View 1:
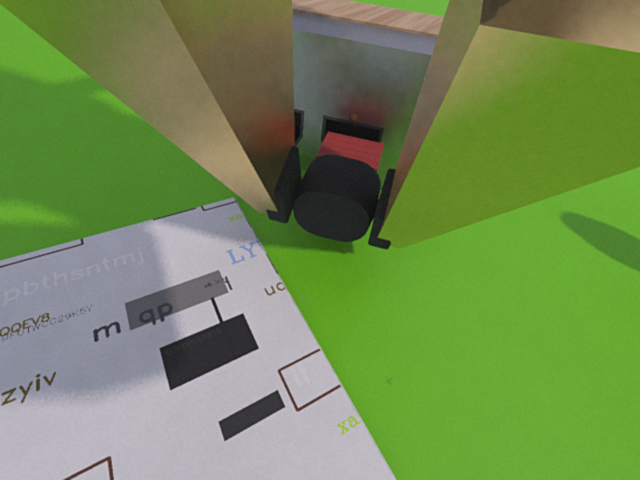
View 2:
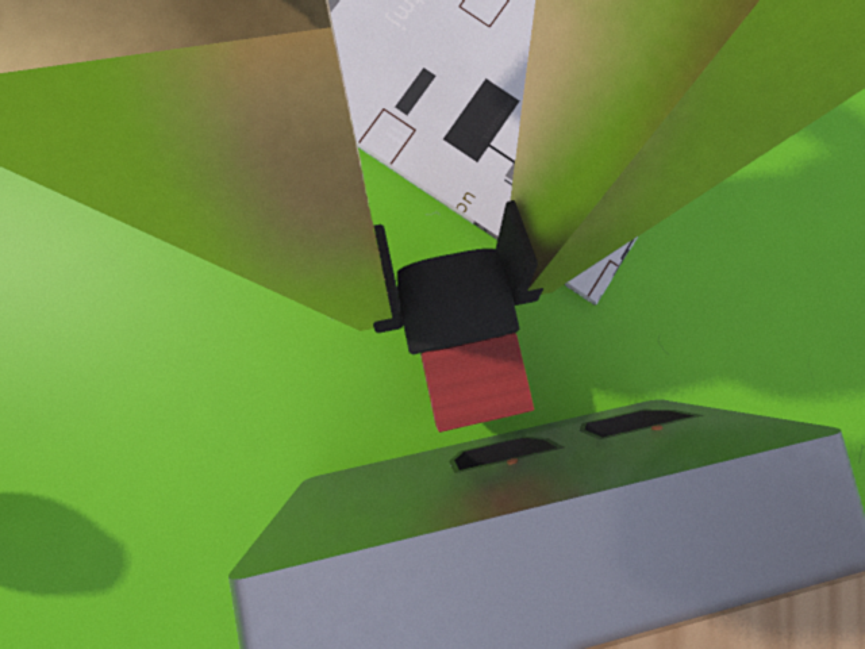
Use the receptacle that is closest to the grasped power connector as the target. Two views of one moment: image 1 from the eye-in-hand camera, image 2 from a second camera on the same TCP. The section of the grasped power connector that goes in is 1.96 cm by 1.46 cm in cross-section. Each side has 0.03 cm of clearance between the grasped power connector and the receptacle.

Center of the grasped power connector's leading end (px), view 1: (352, 155)
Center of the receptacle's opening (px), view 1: (349, 142)
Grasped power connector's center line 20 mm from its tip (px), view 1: (340, 188)
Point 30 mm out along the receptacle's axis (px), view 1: (330, 190)
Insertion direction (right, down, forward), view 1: [0.26, -0.68, 0.69]
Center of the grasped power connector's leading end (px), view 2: (480, 417)
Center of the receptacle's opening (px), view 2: (500, 451)
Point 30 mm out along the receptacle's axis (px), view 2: (471, 313)
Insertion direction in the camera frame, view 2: [0.20, 0.98, -0.09]
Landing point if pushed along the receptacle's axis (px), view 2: (488, 454)
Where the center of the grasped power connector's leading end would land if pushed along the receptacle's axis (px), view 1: (356, 144)

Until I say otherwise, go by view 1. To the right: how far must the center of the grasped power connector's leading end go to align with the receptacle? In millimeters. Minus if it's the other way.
-2.6
